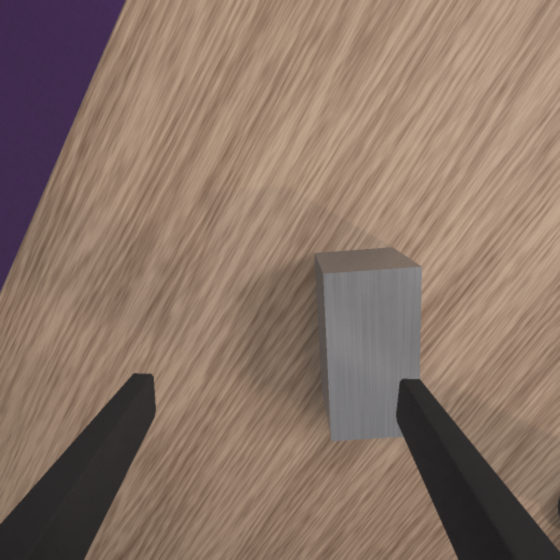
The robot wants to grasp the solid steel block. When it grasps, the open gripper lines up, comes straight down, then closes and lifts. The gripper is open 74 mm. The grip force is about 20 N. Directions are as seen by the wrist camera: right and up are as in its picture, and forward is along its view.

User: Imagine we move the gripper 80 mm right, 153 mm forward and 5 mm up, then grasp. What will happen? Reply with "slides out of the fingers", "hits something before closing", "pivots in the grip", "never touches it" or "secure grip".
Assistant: hits something before closing
